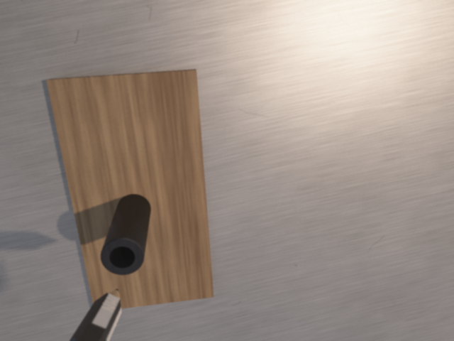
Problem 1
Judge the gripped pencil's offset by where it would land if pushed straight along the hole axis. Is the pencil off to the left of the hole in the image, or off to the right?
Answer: It's off to the right.
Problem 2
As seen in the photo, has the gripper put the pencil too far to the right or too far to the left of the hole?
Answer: It has put it too far to the right.
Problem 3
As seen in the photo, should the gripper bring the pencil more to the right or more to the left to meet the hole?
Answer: It should bring it more to the left.
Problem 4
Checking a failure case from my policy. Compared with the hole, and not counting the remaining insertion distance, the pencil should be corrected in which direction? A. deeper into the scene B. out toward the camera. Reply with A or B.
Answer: B
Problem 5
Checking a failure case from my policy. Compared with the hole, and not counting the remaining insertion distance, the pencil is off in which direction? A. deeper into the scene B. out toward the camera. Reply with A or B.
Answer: A
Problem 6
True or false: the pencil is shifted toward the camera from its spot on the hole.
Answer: False
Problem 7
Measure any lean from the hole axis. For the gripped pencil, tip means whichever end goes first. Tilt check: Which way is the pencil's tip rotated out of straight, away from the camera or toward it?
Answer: The tip is rotated 14° away from the camera.
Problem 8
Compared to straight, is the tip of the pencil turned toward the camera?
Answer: No
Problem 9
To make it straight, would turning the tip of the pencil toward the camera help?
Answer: Yes
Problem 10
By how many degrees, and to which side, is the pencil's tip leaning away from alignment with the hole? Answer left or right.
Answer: 6 degrees, right
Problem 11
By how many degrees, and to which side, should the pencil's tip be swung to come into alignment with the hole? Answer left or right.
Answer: 6 degrees, left
